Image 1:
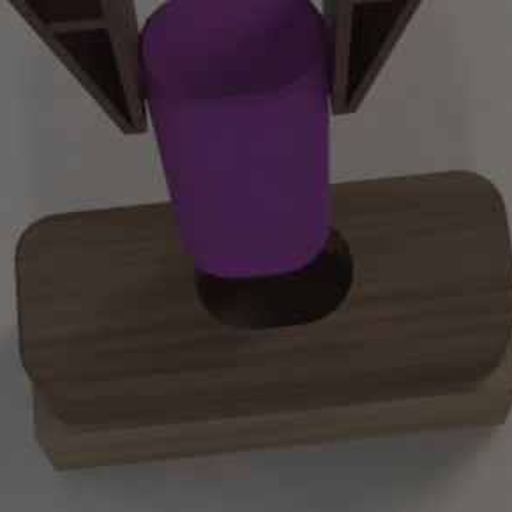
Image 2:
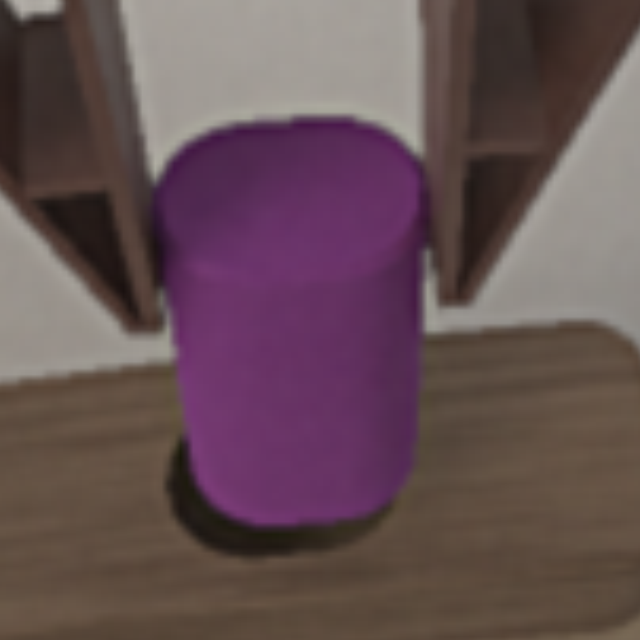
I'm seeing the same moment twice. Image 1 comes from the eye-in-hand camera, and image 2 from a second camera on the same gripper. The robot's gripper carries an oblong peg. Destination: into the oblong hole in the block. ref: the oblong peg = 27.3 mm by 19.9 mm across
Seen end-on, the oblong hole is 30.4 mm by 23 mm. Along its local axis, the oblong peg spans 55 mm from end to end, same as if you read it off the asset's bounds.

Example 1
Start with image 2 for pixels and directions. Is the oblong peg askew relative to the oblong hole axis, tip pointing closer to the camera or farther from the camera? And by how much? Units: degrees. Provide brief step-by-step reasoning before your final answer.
If it were straight, the oblong peg would be seen about 28° from end-on
It's seen about 27° from end-on
Its back end leans 28 - 27 = 1° closer to the camera, so its tip points farther from the camera
So: 1° farther
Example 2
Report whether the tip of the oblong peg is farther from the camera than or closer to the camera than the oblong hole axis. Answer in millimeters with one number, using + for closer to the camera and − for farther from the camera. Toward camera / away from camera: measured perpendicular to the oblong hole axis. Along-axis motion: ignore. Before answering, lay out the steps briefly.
Image 2: tip at [304, 452], oblong hole at [284, 474]
Image 1: tip at [254, 228], oblong hole at [273, 271]
Let g be the gap along the axis, d the offset away from image 2's camera, and s the offset to the right in image 2
s ≈ 2.8 mm
In image 2 it looks 2.3 mm out along the axis: 0.46 g + 0.89 d - 0.01 s = 2.3
In image 1 it looks 7.8 mm out along the axis: 0.43 g - 0.9 d - 0.05 s = 7.8
Solving: g = 11.5 mm, d = -3.3 mm
So: 3.3
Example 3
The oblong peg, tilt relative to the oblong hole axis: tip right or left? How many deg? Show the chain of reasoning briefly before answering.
Tip at [304, 452]
50 mm back along its center line: [291, 220]
If it were straight, that would be at [280, 216]
The difference has a component of 10.6 px right
At about 10.16 px/mm, that's 10.6 / 10.16 = 1.0 mm
Its back end leans asin(1.0 / 50) = 1° that way, so its tip points left
So: 1° left
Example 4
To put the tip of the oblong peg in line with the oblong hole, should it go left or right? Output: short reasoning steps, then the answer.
Tip at [304, 452], oblong hole at [284, 474]
Gap along the axis ≈ 11.5 mm
Pushed straight in, it lands at [308, 494]
Its miss has a component of 22.1 px right
Scale that way ≈ 7.87 px/mm
Offset = 22.1 / 7.87 = 2.8 mm
So: left
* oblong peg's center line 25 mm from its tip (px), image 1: [245, 155]
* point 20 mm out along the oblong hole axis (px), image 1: [270, 221]
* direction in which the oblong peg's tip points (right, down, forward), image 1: [0.06, 0.27, 0.96]
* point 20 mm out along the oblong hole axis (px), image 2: [274, 396]
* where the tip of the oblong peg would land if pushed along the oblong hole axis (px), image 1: [256, 257]
